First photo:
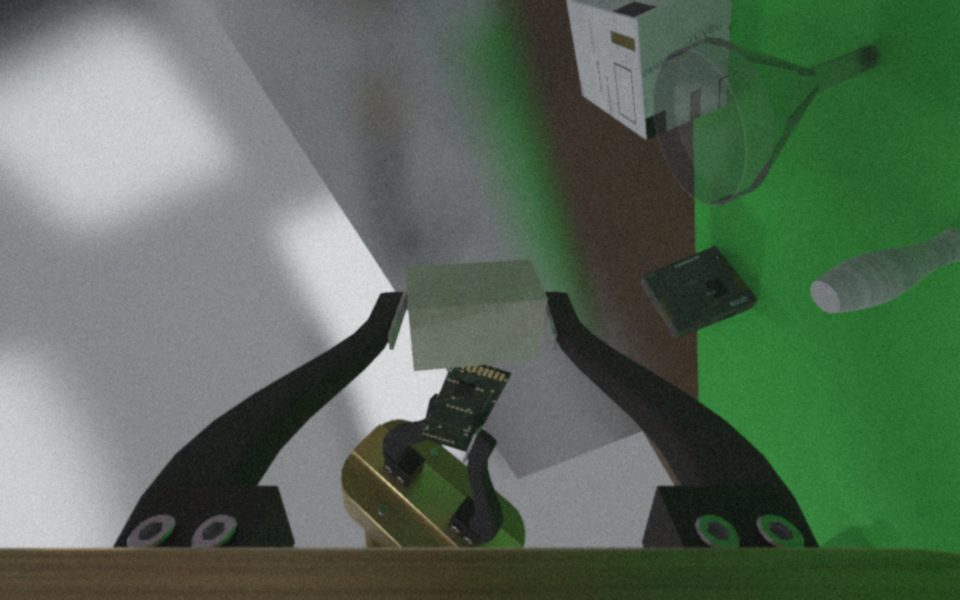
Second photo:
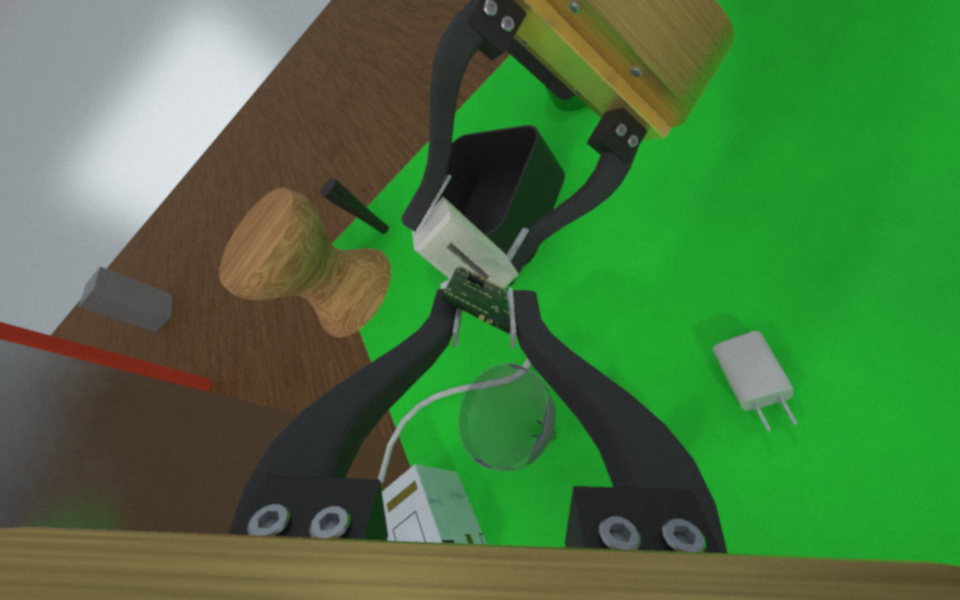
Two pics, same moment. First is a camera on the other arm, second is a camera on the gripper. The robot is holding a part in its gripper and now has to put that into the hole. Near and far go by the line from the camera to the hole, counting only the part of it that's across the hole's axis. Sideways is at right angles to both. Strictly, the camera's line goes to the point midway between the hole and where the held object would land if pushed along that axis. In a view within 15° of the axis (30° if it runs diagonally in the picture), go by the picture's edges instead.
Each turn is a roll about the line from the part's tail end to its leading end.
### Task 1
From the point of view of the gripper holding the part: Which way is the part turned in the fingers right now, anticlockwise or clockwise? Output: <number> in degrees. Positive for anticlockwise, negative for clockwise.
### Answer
-27
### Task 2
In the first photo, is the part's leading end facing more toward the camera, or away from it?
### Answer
toward
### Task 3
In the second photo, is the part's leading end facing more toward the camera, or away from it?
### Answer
away
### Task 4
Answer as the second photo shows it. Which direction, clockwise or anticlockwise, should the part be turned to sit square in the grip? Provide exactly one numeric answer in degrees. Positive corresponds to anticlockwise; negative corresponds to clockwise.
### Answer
+27
